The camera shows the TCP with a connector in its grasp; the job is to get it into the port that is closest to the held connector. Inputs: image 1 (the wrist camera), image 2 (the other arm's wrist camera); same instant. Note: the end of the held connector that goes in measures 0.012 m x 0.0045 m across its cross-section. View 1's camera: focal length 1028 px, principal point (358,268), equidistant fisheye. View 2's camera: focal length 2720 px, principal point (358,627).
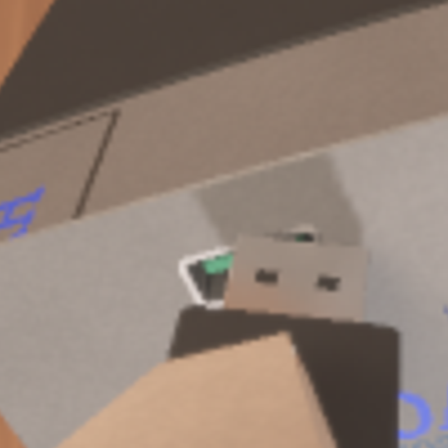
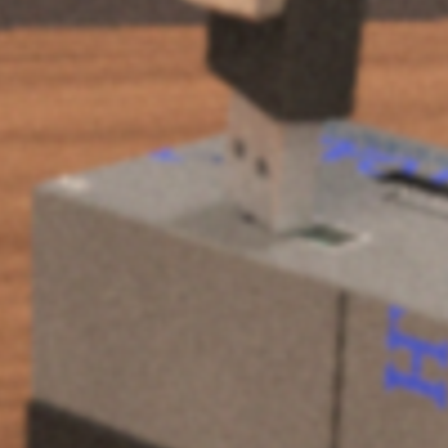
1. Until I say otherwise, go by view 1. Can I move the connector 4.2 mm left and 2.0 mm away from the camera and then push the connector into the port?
Not yet. Tilt the connector's tail end 3.0° right, pivoting on its tip. Turn it 23.0° counterclockwise, as seen from its tail end. Then make that move, and slide it straight in.
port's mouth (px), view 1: (256,268)
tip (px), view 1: (302,259)
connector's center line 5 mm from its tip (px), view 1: (296,294)
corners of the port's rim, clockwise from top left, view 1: (183,264), (311,230), (329,272), (205,304)
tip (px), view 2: (266,211)
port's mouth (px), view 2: (301,227)
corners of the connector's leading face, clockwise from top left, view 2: (220,192), (260,189), (313,231), (272,234)
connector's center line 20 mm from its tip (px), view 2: (285,14)
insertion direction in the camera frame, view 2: [-0.06, 0.90, 0.44]
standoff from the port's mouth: 0.5 mm
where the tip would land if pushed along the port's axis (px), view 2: (265,216)
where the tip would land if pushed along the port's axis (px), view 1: (302,256)
